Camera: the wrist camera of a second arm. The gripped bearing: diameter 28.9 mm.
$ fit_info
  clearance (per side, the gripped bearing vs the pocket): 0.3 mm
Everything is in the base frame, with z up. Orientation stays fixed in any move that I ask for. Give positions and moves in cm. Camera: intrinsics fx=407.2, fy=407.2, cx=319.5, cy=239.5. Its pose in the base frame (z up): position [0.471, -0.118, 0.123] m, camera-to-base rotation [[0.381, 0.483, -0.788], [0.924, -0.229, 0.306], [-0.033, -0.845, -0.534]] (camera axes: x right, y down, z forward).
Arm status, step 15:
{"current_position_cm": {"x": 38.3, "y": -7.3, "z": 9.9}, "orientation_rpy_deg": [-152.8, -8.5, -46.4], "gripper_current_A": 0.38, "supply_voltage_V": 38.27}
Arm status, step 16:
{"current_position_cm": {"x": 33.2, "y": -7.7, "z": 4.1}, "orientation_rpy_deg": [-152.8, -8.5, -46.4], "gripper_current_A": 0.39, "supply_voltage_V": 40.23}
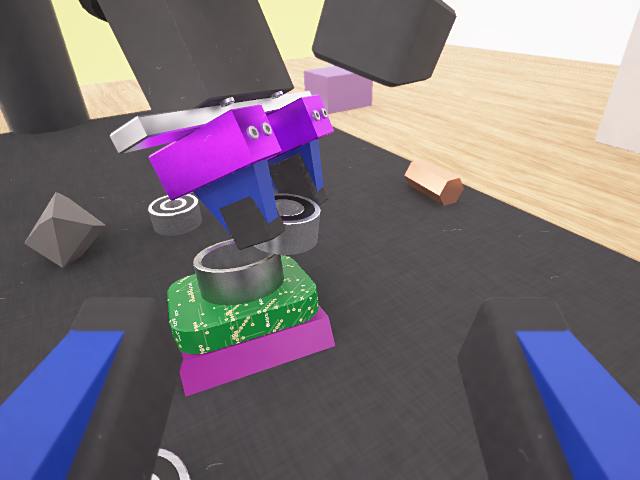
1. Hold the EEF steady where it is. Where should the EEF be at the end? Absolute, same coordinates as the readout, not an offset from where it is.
{"x": 33.2, "y": -7.7, "z": 4.1}
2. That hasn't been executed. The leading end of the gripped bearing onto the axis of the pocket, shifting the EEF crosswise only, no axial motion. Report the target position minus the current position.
{"x": -0.4, "y": -2.0, "z": -0.1}
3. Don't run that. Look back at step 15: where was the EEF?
{"x": 38.3, "y": -7.3, "z": 9.9}
